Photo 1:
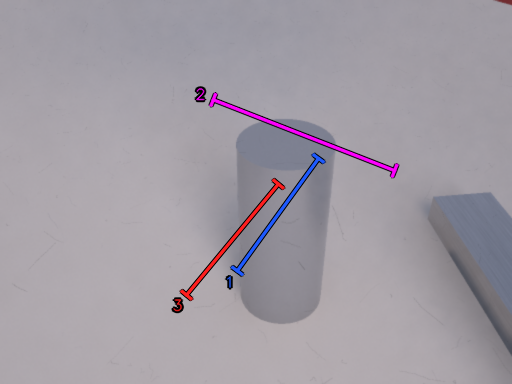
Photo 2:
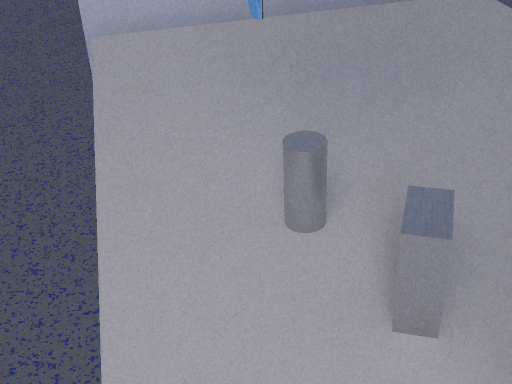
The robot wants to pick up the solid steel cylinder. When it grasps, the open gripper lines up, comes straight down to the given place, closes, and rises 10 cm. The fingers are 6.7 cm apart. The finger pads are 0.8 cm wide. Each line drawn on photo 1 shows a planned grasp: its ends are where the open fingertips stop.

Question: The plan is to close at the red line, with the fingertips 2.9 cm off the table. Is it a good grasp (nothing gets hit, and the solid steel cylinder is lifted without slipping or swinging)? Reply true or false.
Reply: false
